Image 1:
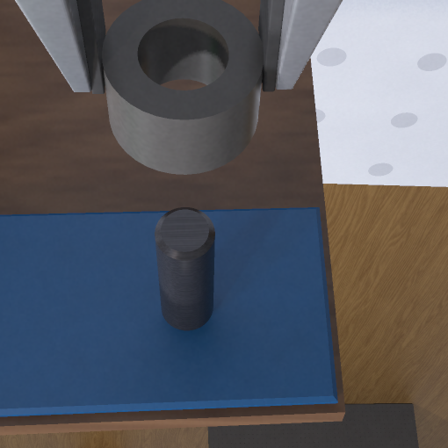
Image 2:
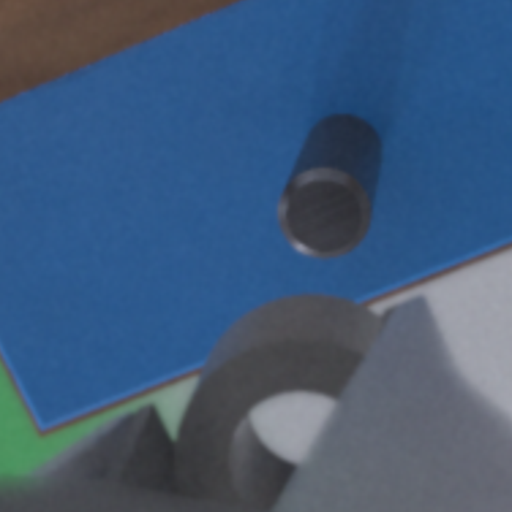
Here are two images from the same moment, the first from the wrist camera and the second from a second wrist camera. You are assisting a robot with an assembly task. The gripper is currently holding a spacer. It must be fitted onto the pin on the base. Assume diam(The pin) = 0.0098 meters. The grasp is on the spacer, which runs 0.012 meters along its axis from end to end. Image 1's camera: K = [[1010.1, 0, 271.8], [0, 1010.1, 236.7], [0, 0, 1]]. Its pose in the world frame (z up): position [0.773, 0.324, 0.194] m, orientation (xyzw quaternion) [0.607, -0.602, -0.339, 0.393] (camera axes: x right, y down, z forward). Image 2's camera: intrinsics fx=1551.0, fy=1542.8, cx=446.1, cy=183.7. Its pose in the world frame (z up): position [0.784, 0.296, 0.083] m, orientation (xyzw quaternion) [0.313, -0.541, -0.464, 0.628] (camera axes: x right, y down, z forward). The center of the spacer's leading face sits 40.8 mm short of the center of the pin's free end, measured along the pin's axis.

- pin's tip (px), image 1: (184, 230)
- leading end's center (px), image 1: (183, 112)
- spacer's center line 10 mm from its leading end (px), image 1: (183, 62)
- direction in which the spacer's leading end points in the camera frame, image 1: [-0.07, 0.48, 0.88]
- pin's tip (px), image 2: (323, 215)
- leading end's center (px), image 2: (314, 403)
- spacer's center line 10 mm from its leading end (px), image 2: (303, 452)
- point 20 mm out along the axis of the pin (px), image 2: (306, 271)
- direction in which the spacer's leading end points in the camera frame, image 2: [0.00, -0.22, 0.98]
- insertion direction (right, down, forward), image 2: [0.00, -0.24, 0.97]
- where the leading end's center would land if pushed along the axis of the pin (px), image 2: (347, 258)
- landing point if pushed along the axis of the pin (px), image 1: (187, 259)

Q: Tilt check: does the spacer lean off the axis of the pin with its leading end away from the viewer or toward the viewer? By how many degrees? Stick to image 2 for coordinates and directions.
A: away, 1 degree

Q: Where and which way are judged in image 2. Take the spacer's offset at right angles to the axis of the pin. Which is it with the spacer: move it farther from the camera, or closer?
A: Move it closer to the camera, 3.9 mm.

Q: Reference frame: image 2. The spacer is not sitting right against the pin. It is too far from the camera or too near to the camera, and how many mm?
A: Too far from the camera, by 3.9 mm.

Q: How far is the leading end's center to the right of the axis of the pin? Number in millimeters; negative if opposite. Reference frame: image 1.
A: 0.4
